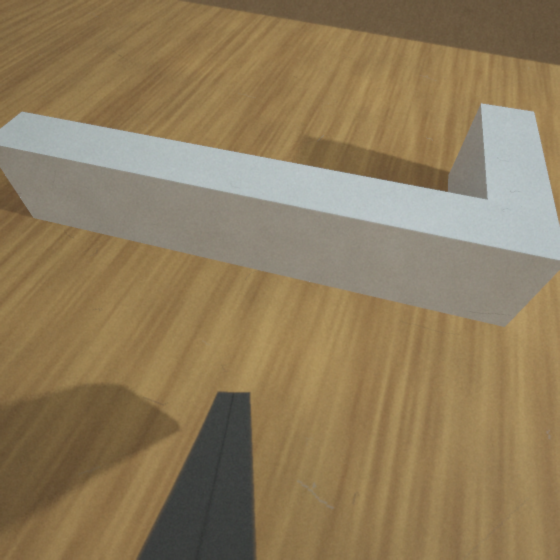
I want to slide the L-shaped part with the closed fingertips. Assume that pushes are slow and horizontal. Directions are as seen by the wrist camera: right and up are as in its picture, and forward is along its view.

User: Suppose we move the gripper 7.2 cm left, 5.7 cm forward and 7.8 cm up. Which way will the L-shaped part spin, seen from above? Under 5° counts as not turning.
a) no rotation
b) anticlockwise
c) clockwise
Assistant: c

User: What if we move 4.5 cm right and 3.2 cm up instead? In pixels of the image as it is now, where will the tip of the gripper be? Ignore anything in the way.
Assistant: [430, 271]

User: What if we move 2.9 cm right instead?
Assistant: [359, 410]

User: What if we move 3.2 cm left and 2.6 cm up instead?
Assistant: [98, 296]
